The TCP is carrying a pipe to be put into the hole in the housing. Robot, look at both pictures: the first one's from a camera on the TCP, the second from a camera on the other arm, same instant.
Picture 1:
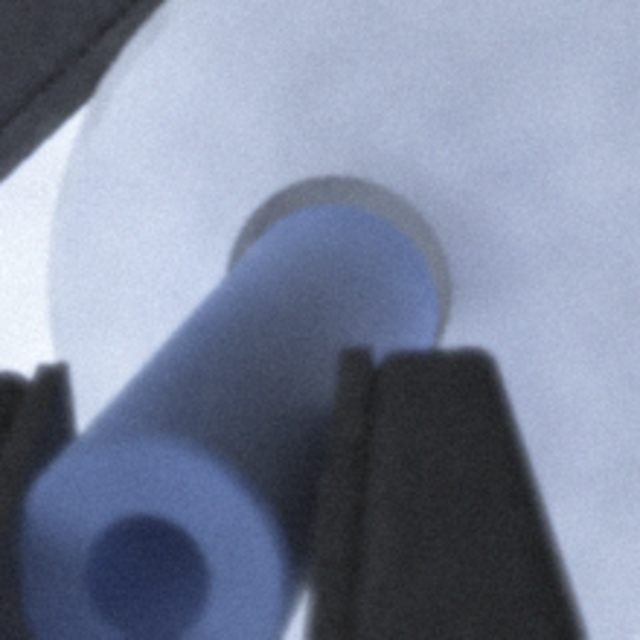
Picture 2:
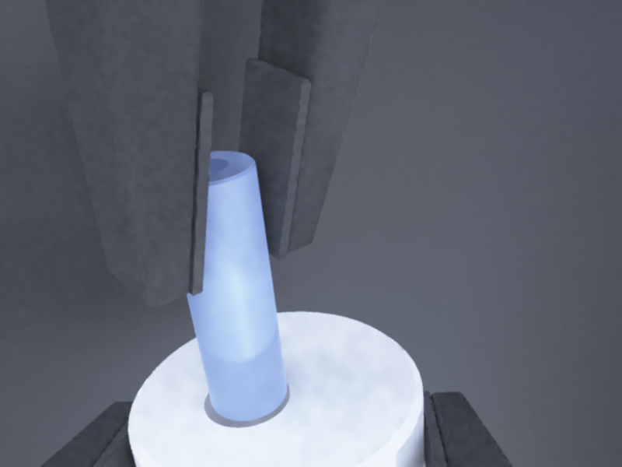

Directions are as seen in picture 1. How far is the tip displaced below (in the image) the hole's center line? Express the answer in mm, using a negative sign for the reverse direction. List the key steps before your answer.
Tip at (337,305), hole at (337,290)
Gap along the axis ≈ 1.7 mm
Pushed straight in, it lands at (340,300)
Its miss has a component of 9.3 px down in the image
Scale that way ≈ 13.04 px/mm
Offset = 9.3 / 13.04 = 0.7 mm
So: 0.7
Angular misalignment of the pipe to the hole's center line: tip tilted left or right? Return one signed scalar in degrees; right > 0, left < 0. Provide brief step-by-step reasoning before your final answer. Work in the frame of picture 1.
Tip at (337,305)
30 mm back along its center line: (237,448)
If it were straight, that would be at (265,414)
The difference has a component of 28.1 px left
At about 15.83 px/mm, that's 28.1 / 15.83 = 1.8 mm
Its rear end leans asin(1.8 / 30) = 3° that way, so its tip points right
So: 3
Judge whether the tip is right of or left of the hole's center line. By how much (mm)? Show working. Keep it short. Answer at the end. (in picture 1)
Tip at (337,305), hole at (337,290)
Gap along the axis ≈ 1.7 mm
Pushed straight in, it lands at (340,300)
Its miss has a component of 2.9 px right
Scale that way ≈ 12.82 px/mm
Offset = 2.9 / 12.82 = 0.2 mm
So: 0.2 mm right
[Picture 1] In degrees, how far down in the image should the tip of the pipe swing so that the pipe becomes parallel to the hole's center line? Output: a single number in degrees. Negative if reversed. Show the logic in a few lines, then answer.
Tip at (337,305)
30 mm back along its center line: (237,448)
If it were straight, that would be at (265,414)
The difference has a component of 35.2 px down in the image
At about 16.22 px/mm, that's 35.2 / 16.22 = 2.2 mm
Its rear end leans asin(2.2 / 30) = 4° that way, so its tip points up in the image
So: 4
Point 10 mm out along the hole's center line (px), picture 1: (317,321)
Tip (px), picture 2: (249,391)
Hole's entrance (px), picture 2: (247,397)
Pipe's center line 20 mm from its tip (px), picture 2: (234,311)
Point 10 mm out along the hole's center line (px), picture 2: (240,356)
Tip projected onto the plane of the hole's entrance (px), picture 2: (250,398)
